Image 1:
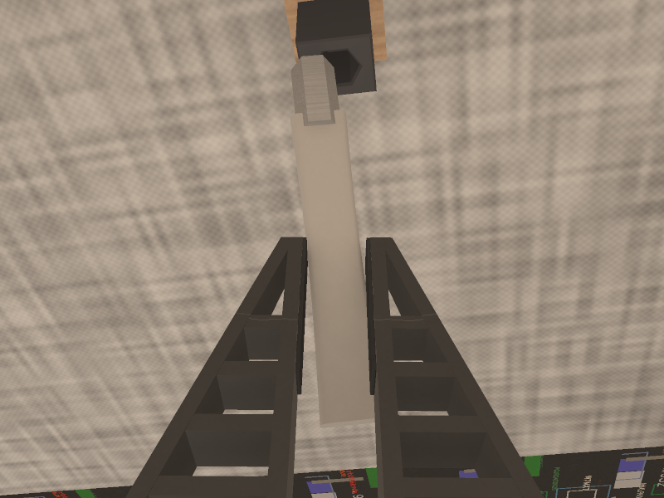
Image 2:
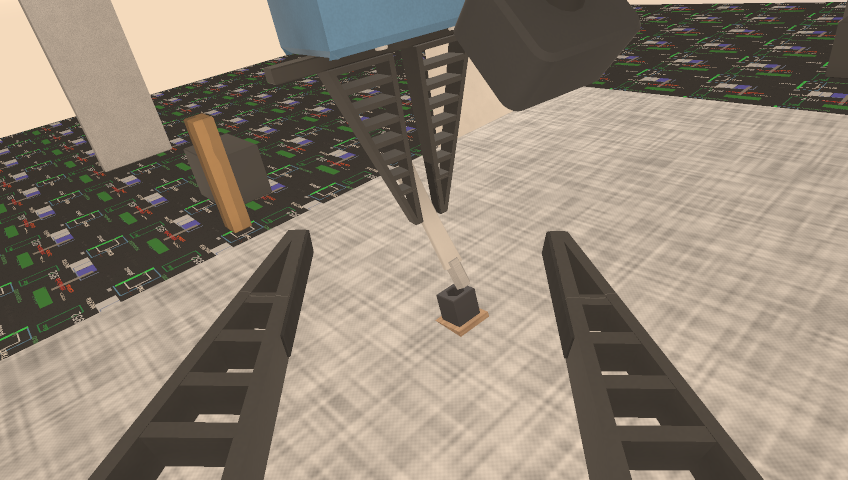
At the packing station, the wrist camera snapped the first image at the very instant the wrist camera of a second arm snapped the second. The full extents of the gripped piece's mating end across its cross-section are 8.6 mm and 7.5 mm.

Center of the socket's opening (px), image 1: [337, 68]
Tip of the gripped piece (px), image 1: [312, 67]
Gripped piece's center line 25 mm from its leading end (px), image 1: [324, 176]
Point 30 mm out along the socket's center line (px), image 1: [339, 170]
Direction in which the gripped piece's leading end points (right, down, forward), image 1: [-0.11, -0.91, 0.39]
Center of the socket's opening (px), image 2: [455, 291]
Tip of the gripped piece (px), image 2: [463, 285]
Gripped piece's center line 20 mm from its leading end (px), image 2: [446, 251]
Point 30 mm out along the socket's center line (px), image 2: [442, 239]
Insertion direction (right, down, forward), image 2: [0.23, 0.88, 0.40]
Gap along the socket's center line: 1 mm
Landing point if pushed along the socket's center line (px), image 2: [464, 287]
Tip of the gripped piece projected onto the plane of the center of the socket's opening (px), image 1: [312, 63]
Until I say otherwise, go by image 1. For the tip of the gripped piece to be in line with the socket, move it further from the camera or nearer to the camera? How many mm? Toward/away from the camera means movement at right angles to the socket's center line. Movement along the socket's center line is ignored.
1 mm further
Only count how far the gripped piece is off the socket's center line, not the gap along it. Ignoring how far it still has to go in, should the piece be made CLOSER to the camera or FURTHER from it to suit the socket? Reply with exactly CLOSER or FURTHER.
FURTHER
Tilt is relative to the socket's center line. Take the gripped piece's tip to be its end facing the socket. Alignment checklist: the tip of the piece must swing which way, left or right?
right
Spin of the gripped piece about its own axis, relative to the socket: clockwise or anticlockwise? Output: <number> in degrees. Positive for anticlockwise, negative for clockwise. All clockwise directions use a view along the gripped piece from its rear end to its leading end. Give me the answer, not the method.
-7
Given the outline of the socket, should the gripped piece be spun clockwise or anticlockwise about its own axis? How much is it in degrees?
7 deg anticlockwise
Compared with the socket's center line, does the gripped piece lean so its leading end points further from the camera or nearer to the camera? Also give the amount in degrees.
16 deg nearer
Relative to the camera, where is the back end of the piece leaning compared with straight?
Away from the camera
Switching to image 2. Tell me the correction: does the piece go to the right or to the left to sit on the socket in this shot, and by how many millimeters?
To the left, 5 millimeters
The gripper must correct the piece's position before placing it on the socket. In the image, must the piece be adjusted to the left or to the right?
To the left
